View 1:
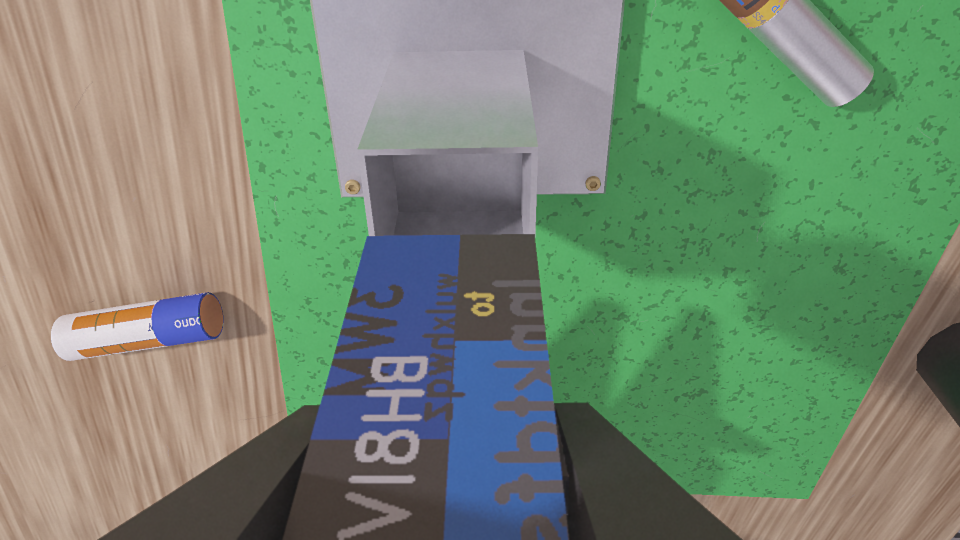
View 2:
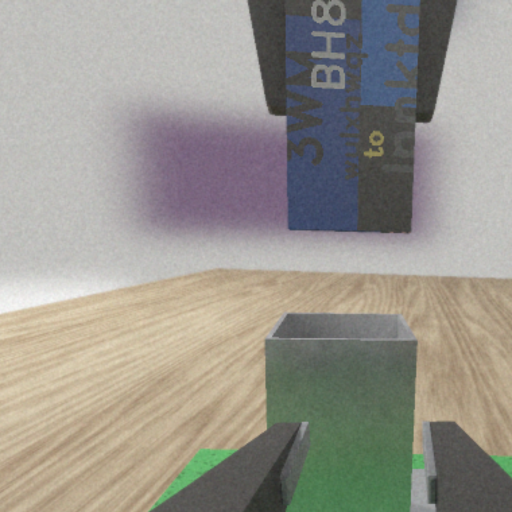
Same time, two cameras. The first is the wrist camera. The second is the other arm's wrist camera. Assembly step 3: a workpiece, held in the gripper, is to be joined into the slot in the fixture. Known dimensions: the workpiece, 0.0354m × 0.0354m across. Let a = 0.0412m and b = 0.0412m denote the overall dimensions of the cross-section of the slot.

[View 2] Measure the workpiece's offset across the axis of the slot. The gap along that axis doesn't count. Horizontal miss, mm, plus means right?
1.9 mm
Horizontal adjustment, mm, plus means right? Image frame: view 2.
-1.9 mm
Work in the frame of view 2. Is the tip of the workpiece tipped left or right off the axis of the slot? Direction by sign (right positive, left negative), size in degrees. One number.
0
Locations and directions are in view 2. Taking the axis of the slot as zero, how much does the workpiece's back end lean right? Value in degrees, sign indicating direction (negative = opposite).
0
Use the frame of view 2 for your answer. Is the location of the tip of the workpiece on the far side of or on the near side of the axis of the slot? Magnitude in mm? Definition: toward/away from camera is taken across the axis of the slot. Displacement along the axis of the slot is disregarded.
Near side, 0.9 mm
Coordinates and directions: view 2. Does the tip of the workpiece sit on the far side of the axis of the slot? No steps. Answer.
No
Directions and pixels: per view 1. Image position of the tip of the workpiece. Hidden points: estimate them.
[454, 300]
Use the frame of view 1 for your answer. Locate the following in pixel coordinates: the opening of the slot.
[451, 225]
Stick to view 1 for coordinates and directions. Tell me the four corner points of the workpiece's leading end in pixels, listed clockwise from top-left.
[369, 236], [532, 234], [528, 356], [386, 357]
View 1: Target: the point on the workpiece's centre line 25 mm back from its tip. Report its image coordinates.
[449, 378]
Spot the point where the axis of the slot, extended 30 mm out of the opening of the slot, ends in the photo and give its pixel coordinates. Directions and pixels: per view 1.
[445, 294]
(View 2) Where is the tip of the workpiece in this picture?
[349, 231]
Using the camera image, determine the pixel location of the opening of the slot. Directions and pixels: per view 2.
[342, 324]
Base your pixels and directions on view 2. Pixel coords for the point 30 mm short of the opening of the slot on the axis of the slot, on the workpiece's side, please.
[343, 233]
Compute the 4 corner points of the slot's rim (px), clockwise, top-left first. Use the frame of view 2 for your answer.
[287, 312], [397, 314], [411, 339], [271, 337]
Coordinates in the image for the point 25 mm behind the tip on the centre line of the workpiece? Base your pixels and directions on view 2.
[350, 149]
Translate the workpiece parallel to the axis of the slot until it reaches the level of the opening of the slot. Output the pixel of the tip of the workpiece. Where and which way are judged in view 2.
[348, 325]
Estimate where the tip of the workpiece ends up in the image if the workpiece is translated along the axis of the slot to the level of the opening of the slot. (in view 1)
[458, 228]
